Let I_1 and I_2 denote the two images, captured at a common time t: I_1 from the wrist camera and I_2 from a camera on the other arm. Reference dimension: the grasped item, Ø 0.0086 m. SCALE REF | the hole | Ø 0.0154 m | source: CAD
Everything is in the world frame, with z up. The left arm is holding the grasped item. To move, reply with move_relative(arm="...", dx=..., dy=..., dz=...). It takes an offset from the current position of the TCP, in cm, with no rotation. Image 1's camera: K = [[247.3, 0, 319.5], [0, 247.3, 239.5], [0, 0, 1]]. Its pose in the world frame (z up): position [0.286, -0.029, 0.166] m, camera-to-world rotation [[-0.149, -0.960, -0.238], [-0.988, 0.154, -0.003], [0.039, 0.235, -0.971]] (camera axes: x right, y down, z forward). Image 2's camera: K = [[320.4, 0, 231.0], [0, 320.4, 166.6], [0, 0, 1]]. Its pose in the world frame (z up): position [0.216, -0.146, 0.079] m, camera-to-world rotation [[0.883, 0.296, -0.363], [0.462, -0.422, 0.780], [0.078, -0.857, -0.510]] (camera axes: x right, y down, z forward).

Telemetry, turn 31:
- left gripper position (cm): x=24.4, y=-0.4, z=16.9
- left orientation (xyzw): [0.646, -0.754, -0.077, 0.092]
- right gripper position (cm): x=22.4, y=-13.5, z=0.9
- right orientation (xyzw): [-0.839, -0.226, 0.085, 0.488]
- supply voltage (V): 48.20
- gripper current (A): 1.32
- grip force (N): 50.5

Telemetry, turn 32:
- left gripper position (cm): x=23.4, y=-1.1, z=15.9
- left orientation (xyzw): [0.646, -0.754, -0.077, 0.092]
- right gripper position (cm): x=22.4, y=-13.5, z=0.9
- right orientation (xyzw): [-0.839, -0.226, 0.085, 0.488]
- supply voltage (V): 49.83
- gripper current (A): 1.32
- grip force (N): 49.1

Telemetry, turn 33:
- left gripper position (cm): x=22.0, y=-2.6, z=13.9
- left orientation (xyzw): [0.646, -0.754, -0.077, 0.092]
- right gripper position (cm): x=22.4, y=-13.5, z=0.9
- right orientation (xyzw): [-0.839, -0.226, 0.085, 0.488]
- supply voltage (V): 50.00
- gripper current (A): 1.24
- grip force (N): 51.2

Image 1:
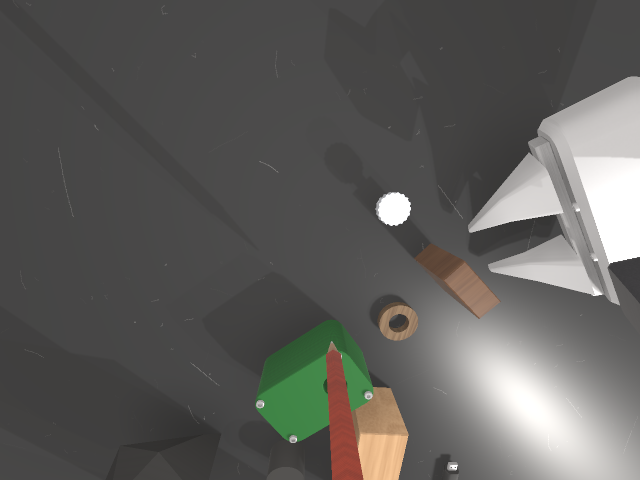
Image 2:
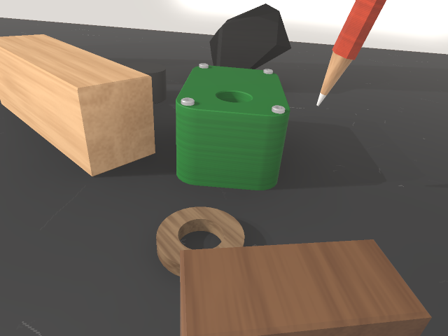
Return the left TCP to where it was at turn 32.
move_relative(arm="left", dx=1.4, dy=1.5, dz=2.0)

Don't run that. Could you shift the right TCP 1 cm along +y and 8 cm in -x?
move_relative(arm="right", dx=-8.0, dy=1.0, dz=0.0)
